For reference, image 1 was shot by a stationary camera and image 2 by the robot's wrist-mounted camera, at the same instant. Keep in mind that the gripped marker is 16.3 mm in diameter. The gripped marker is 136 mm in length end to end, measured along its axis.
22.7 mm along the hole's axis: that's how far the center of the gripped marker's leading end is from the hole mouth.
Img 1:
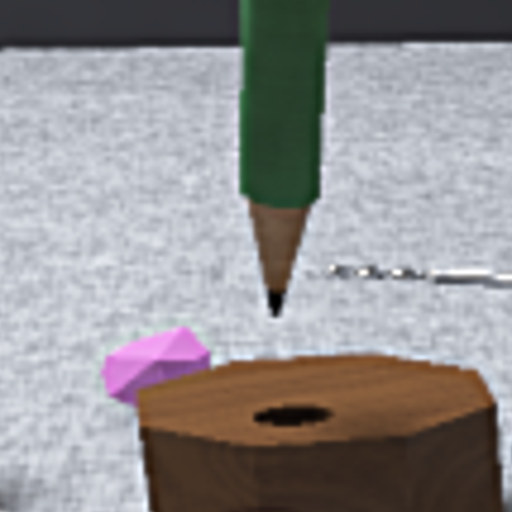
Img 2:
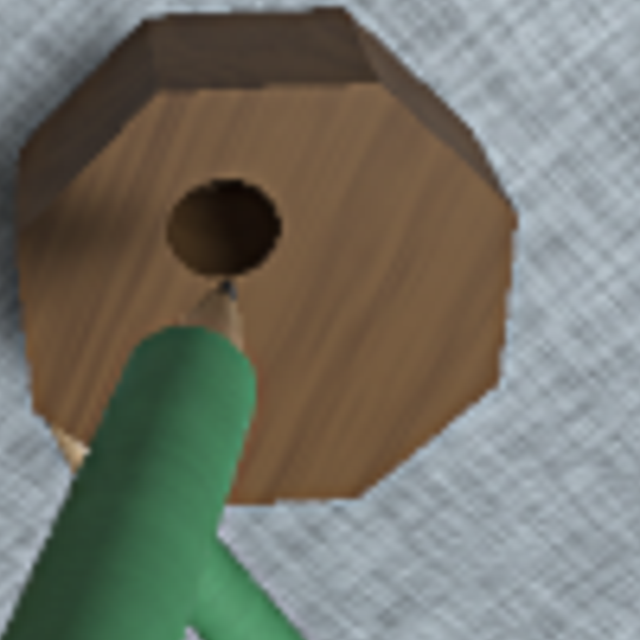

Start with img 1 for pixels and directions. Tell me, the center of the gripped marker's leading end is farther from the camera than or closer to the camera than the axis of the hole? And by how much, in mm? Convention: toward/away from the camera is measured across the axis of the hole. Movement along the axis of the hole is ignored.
4.1 mm closer
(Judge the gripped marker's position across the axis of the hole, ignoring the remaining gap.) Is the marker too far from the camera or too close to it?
Too close to the camera, by 4.1 mm.
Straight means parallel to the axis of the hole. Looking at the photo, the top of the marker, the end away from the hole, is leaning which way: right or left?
right
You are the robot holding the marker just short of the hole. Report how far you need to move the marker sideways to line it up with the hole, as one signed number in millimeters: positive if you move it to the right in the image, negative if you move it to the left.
+1.7 mm
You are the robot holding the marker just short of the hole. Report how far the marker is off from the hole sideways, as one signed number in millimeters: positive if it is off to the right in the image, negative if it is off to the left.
-1.7 mm
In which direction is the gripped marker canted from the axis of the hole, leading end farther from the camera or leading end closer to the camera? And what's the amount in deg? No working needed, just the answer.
14.2° farther
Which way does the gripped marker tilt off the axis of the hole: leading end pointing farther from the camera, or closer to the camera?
farther
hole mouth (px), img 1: x=293, y=415
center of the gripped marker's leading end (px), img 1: x=275, y=316
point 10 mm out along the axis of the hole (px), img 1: x=288, y=370
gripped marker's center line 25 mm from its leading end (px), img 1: x=278, y=205
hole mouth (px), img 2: x=223, y=229
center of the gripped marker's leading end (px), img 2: x=228, y=285
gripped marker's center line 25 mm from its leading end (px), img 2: x=194, y=373
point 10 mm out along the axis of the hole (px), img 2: x=230, y=263
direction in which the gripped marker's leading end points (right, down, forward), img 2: [0.25, -0.56, 0.79]
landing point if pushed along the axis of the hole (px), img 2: x=212, y=206
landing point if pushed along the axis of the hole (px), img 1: x=286, y=420
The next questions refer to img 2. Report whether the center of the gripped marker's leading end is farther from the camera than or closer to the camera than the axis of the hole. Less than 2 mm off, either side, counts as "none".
closer
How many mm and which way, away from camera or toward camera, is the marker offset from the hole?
4.3 mm toward the camera.
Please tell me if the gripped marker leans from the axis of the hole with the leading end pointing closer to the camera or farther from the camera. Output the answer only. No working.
farther
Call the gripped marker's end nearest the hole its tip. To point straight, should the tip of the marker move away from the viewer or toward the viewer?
toward
